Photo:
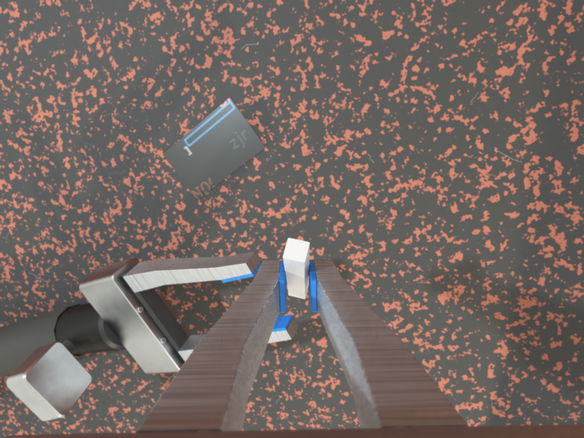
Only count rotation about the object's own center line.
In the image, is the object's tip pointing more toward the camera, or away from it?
Away
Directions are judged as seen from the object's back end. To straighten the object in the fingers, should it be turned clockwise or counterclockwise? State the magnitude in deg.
15° counterclockwise
